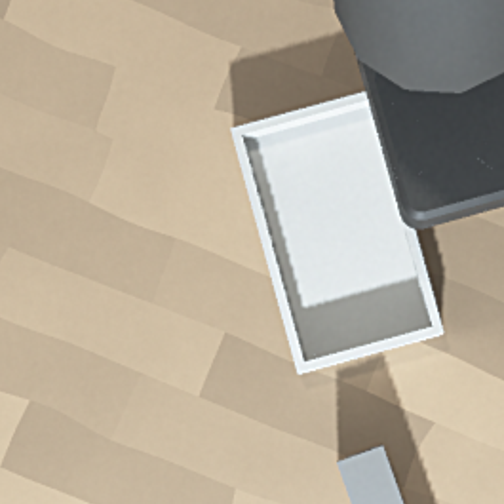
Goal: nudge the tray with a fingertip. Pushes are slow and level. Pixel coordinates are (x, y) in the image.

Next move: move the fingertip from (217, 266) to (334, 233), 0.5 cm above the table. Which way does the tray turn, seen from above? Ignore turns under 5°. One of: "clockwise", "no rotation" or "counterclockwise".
no rotation
